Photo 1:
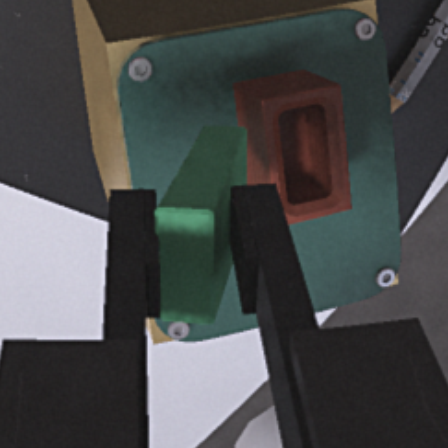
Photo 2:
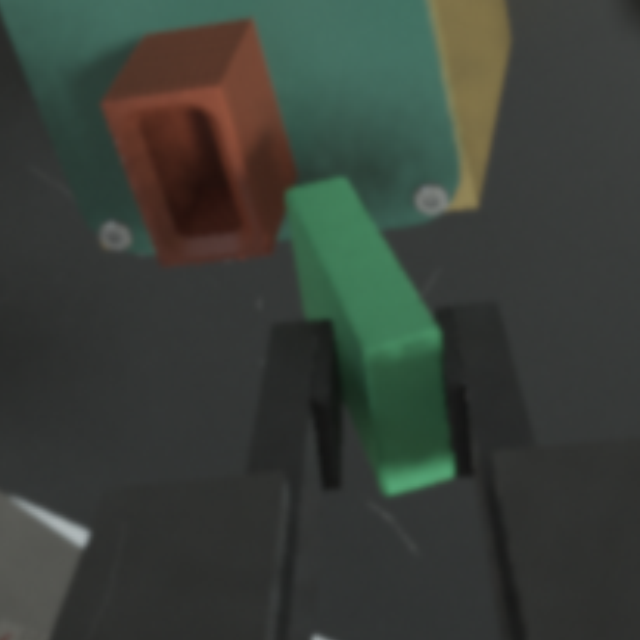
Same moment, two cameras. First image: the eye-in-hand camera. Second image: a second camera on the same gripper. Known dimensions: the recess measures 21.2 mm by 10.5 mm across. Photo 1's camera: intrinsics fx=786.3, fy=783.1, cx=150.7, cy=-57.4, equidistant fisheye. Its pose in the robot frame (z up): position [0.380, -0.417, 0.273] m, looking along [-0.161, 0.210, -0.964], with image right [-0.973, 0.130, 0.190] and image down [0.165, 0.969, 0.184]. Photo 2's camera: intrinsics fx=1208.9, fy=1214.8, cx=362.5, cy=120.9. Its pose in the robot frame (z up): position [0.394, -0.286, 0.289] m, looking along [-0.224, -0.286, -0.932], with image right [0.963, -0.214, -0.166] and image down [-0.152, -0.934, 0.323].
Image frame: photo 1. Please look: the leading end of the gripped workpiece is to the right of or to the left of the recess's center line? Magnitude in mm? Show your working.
Tip at (225, 173), recess at (309, 157)
Gap along the axis ≈ 12.4 mm
Pushed straight in, it lands at (209, 156)
Its miss has a component of 100.5 px to the left
Scale that way ≈ 4.7 px/mm
Offset = 100.5 / 4.7 = 21.4 mm
So: 21.4 mm left

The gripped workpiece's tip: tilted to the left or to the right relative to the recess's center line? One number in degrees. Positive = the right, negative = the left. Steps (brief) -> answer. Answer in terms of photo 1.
Tip at (225, 173)
30 mm back along its center line: (195, 245)
If it were straight, that would be at (276, 226)
The difference has a component of 76.7 px to the left
At about 6.48 px/mm, that's 76.7 / 6.48 = 11.8 mm
Its tail end leans asin(11.8 / 30) = 23° that way, so its tip points to the right
So: +23

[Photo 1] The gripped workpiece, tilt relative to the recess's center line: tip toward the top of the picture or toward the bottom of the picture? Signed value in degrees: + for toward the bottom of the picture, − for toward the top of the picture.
-6

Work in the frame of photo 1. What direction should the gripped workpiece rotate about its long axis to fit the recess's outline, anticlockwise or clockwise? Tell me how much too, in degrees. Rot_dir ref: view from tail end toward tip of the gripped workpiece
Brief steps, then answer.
Across its tip, its midline runs from (206, 172) to (244, 173)
Matched to the recess, that would run from (206, 174) to (244, 171)
So it's rolled about 6° clockwise
So: 6° anticlockwise
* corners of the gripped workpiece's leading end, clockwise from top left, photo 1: (205, 127), (244, 128), (244, 217), (207, 215)
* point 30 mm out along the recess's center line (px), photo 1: (370, 199)
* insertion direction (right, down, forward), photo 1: [-0.17, 0.01, 0.99]
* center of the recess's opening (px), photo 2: (188, 182)
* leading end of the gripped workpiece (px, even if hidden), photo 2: (324, 246)
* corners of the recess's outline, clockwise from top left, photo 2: (130, 122), (201, 113), (242, 240), (175, 247)
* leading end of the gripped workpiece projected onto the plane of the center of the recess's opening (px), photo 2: (338, 193)
